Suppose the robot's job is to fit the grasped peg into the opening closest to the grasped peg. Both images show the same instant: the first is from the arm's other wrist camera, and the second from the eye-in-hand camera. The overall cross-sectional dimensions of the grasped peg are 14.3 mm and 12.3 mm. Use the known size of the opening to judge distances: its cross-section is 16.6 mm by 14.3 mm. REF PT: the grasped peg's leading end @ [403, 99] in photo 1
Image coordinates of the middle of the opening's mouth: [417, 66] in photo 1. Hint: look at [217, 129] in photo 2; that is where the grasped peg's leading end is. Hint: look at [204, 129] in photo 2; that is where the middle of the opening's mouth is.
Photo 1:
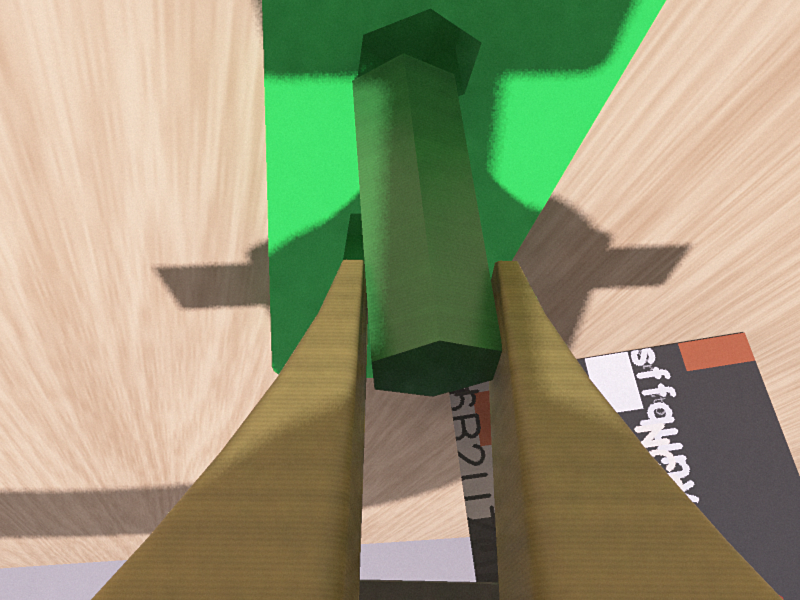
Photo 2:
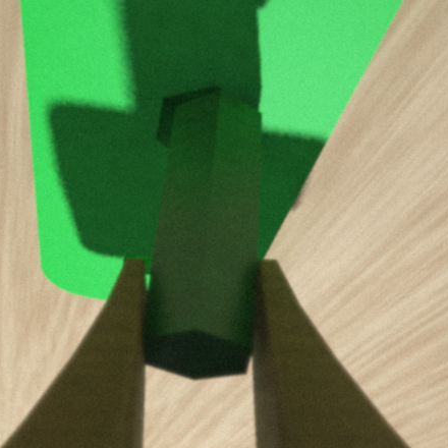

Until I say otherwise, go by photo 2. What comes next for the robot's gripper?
Turn the grasped peg 10° clockwise, as seen from its tail end. Move the grasped peg 1.9 mm to the left and 2.7 mm further from the camera. Then slide it straight in.
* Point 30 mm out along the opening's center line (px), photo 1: [449, 275]
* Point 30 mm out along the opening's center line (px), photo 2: [182, 293]
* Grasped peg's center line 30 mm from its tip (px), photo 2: [200, 306]
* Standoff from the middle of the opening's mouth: 2.8 mm
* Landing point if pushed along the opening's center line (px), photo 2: [218, 116]
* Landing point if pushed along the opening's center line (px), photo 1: [401, 83]
